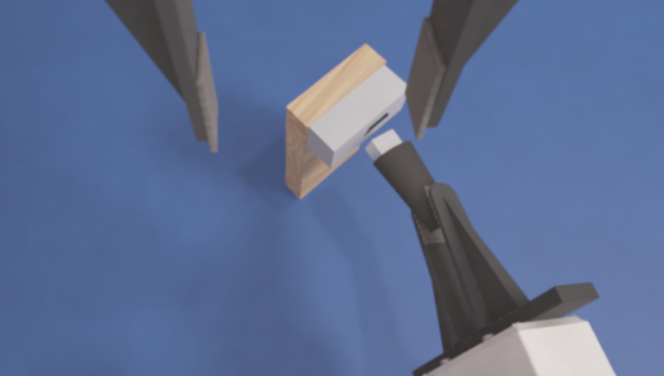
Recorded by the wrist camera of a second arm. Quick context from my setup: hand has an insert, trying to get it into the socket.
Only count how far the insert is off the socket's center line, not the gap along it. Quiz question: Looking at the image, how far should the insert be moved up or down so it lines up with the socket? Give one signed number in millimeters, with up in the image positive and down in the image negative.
+4.0 mm
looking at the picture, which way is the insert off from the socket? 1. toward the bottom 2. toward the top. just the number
1
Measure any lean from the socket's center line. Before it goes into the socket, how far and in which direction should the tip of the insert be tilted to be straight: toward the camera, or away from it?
5° toward the camera
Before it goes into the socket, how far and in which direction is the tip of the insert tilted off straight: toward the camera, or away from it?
5° away from the camera
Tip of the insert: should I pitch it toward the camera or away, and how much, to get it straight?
Toward, 5°
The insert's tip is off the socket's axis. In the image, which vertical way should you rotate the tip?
Down
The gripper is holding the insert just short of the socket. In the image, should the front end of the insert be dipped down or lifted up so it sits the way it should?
down
